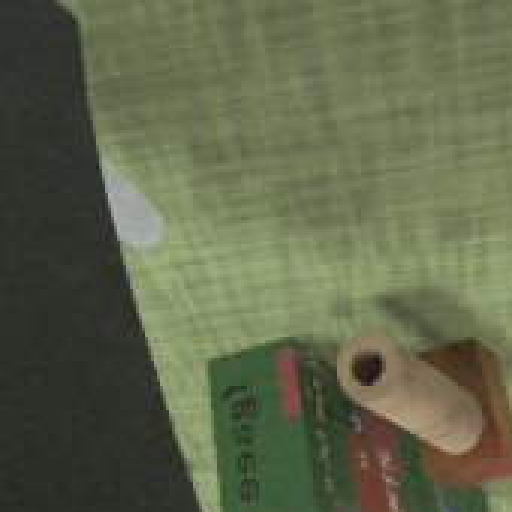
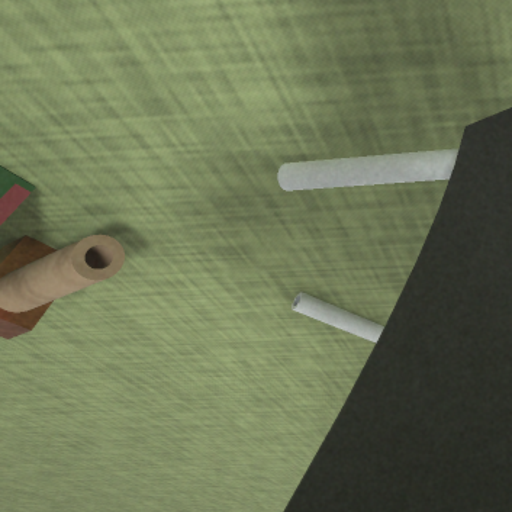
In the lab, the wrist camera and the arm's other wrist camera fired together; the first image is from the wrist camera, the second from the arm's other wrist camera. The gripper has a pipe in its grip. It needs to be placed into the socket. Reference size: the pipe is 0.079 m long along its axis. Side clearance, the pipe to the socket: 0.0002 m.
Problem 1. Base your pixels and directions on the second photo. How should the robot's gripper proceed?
Tilt the pipe's tail end 16° toward the top of the picture and 4° toward the viewer, pivoting on its tip. Then guide it straight in.
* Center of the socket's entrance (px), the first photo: (367, 366)
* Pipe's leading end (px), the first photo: (143, 227)
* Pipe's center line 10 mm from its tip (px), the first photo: (119, 204)
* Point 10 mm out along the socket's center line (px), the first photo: (342, 350)
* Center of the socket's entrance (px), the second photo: (99, 257)
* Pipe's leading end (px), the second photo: (287, 176)
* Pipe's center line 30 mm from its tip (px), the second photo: (402, 167)
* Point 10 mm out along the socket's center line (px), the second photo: (121, 247)
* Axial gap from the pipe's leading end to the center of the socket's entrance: 73.4 mm
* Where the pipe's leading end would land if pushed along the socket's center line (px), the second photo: (99, 257)
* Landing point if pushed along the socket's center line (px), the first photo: (368, 366)
